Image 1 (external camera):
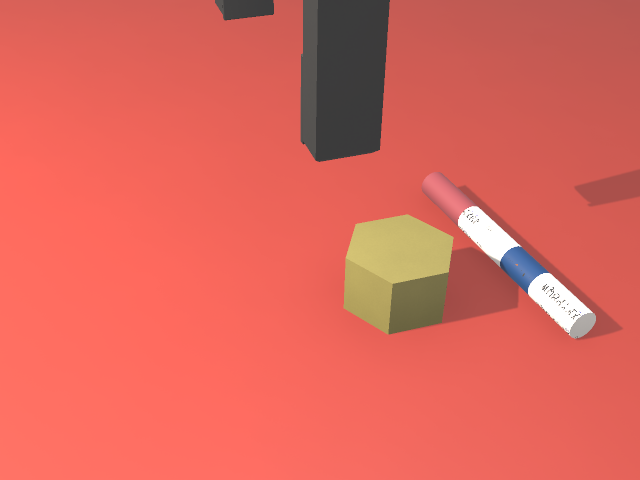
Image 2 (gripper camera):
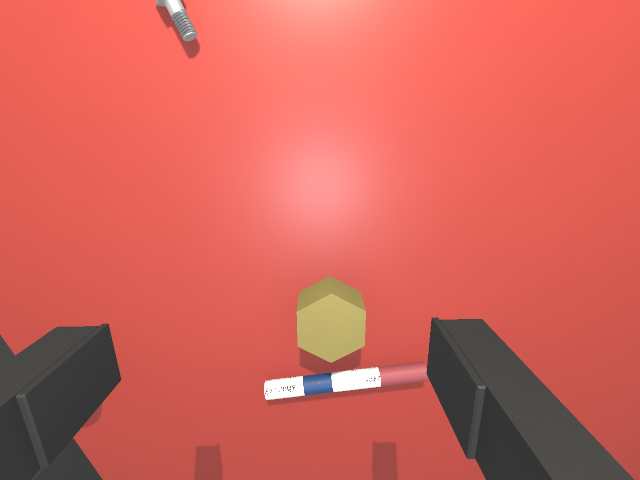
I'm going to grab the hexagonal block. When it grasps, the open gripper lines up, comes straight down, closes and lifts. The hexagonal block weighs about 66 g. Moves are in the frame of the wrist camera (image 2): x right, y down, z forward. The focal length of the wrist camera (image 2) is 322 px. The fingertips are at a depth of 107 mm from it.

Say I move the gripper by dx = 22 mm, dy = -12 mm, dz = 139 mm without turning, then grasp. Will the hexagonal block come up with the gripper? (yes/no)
no

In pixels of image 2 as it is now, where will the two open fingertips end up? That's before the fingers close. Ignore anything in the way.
(259, 272) and (395, 269)
